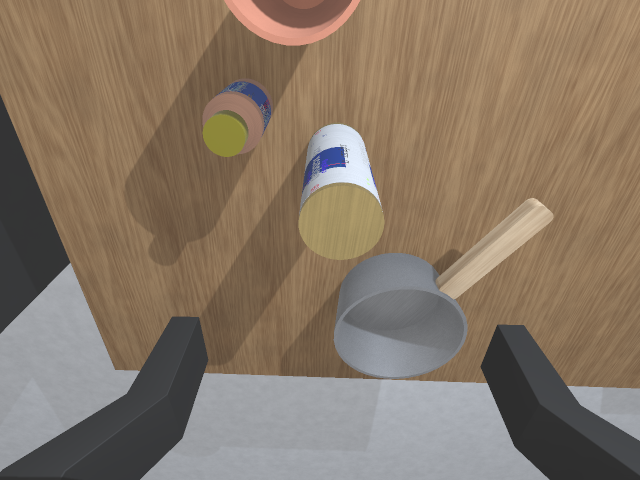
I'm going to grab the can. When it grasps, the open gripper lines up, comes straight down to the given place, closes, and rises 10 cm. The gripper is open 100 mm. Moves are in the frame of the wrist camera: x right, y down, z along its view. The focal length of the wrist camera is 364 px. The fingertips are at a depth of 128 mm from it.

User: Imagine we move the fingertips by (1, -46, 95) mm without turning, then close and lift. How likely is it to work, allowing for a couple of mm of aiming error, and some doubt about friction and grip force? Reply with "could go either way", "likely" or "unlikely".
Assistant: could go either way

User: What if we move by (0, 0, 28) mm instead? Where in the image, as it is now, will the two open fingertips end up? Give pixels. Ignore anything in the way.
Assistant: (224, 321) and (458, 327)

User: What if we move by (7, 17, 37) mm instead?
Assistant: (245, 354) and (465, 360)

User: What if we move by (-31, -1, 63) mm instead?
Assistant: (183, 305) and (373, 310)

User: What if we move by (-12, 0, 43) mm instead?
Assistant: (207, 314) and (420, 319)
